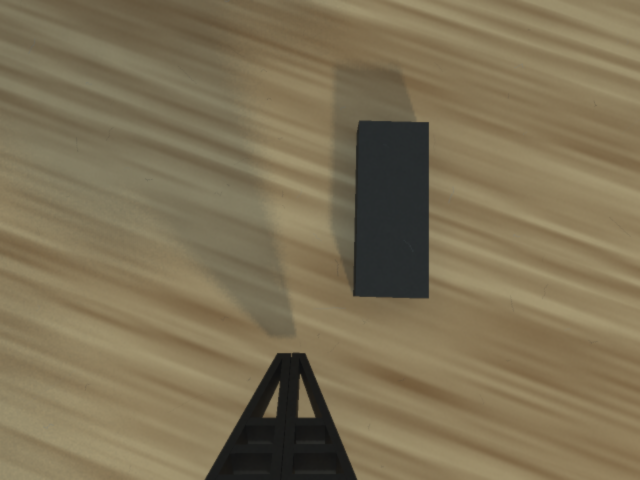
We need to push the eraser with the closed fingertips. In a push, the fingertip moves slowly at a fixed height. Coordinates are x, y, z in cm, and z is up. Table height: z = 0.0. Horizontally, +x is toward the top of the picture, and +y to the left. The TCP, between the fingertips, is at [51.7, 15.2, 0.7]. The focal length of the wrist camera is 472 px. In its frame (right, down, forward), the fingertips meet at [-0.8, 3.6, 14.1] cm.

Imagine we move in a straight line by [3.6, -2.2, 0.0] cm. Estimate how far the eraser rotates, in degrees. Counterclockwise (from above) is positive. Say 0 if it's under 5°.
16

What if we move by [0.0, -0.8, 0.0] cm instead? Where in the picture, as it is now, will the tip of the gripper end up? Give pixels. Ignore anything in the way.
[319, 360]
